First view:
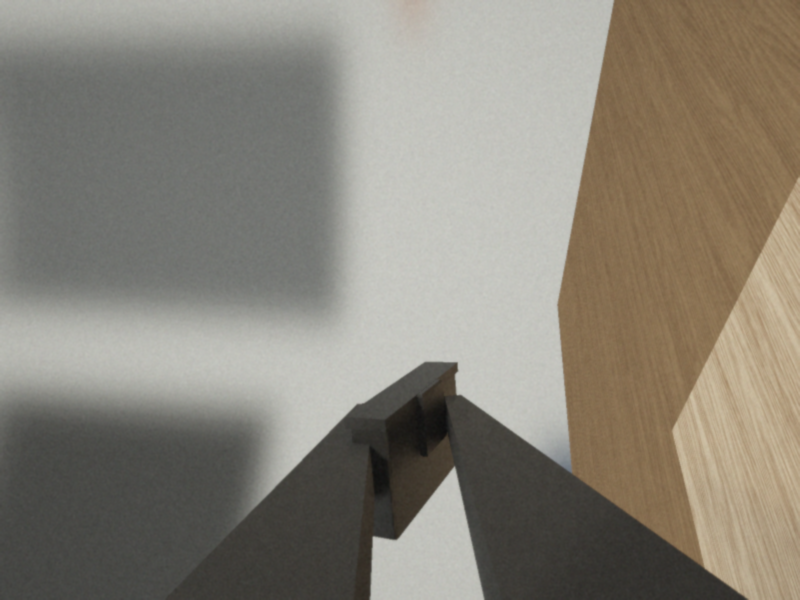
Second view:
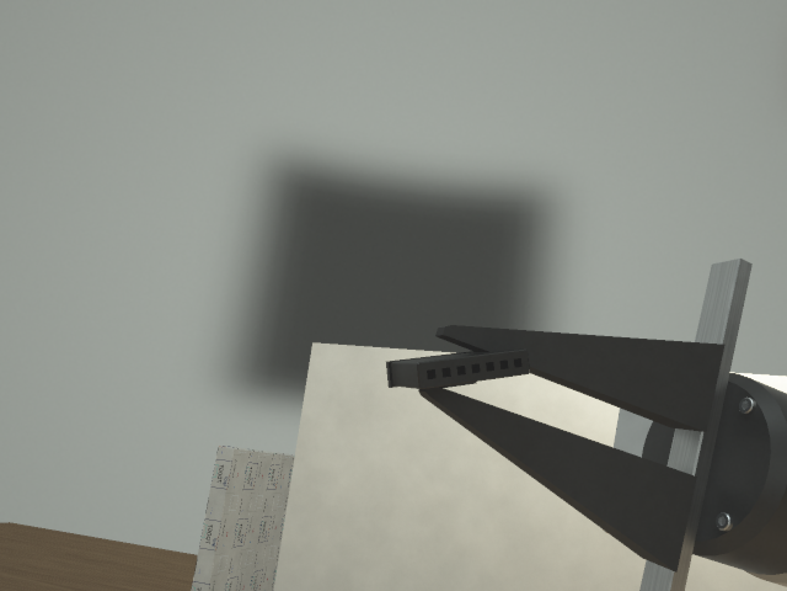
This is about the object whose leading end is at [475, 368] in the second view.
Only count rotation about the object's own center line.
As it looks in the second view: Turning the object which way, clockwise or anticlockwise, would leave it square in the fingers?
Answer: Clockwise
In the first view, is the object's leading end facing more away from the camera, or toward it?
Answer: Away
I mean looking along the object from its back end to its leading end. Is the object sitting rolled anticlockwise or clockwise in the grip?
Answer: Clockwise
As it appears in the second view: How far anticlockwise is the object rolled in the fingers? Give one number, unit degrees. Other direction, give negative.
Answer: 25
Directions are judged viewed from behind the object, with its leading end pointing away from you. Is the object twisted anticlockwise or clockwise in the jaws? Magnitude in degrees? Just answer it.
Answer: 25° clockwise
